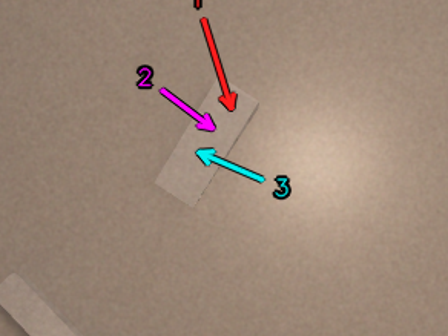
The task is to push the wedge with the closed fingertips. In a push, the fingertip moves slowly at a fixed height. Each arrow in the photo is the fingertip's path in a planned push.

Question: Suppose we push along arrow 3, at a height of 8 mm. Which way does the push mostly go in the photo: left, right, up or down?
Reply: left

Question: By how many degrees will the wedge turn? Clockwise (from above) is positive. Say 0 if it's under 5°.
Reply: 35
